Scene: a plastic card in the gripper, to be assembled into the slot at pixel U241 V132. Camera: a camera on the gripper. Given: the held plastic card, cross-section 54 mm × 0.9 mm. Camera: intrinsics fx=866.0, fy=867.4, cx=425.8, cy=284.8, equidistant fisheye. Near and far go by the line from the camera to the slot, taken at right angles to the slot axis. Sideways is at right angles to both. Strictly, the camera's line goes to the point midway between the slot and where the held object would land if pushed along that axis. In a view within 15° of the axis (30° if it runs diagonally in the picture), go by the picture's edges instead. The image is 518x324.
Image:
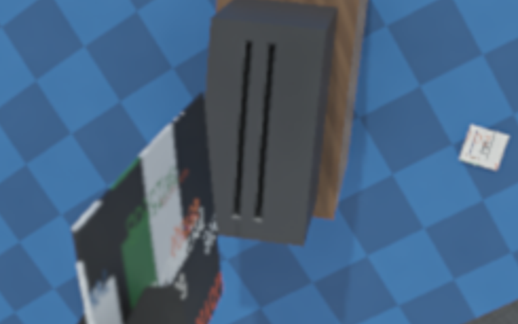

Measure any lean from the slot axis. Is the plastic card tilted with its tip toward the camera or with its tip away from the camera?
It's tilted 2° with its tip away from the camera.
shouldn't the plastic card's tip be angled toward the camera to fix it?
yes
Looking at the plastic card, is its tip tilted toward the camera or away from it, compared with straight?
away
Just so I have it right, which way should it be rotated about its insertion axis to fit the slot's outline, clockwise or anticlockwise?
Clockwise
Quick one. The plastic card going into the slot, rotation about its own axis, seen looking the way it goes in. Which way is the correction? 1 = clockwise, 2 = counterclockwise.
1
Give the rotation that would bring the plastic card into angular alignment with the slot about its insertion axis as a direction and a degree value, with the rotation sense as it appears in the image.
clockwise 8 deg
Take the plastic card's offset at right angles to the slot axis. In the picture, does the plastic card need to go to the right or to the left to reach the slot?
It needs to go to the left.
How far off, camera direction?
2 mm too far from the camera.
